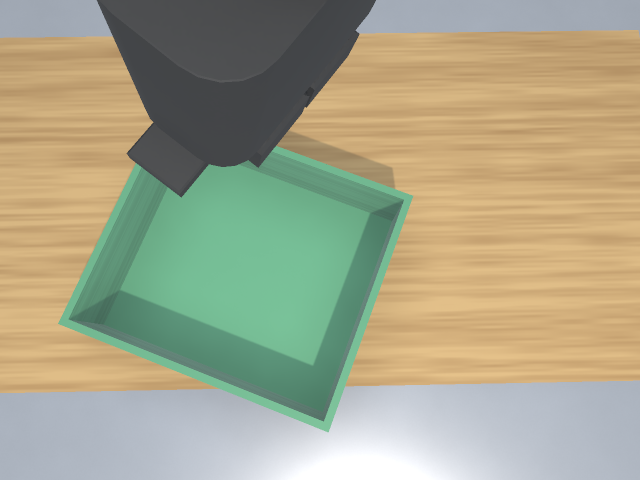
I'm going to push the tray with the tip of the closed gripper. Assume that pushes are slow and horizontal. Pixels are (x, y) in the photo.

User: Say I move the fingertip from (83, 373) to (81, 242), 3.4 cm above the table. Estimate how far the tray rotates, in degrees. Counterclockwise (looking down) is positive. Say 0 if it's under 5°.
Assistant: -26
